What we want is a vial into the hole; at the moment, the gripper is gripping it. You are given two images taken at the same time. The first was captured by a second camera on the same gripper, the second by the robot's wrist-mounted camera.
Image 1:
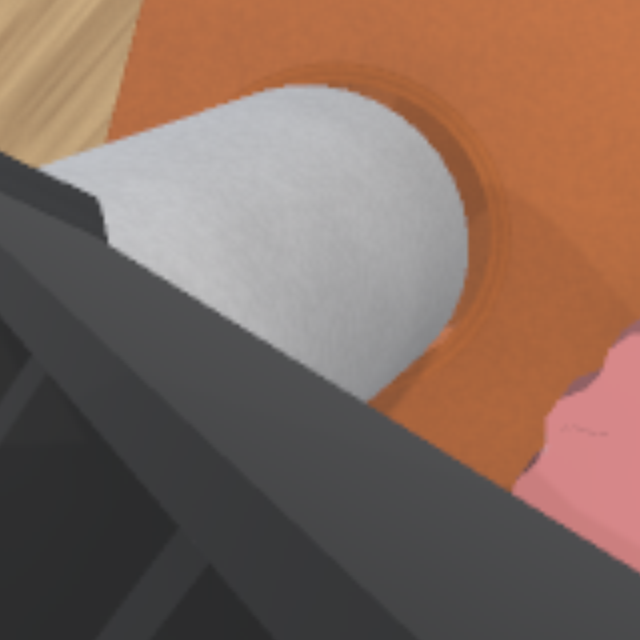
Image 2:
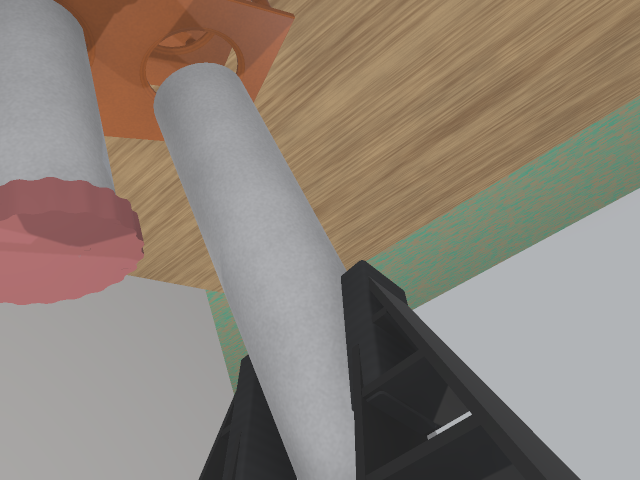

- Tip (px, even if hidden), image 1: [311, 238]
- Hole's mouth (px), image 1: [331, 232]
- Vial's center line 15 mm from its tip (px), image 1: [256, 269]
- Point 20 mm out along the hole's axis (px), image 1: [277, 255]
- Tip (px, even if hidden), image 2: [200, 101]
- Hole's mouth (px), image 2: [194, 73]
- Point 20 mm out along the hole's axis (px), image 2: [209, 118]
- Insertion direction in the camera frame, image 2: [-0.35, -0.83, 0.43]
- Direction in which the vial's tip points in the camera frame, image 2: [-0.42, -0.77, 0.47]
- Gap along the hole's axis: 11.9 mm
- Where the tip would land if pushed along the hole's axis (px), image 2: [191, 75]
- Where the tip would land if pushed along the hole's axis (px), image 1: [341, 226]

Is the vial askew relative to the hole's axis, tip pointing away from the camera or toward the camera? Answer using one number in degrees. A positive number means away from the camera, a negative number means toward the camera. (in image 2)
3

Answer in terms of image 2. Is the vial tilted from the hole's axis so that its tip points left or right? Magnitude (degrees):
5 deg left

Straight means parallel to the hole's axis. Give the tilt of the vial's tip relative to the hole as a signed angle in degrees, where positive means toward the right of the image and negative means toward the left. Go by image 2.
-5°

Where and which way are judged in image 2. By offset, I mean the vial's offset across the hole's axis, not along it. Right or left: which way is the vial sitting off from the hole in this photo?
left

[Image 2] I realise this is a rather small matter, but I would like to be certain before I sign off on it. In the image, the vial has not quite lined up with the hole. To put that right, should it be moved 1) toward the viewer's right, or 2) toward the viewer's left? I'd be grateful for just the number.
1

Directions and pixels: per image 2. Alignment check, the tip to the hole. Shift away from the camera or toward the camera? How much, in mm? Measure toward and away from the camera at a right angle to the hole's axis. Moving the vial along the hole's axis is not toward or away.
0.4 mm toward
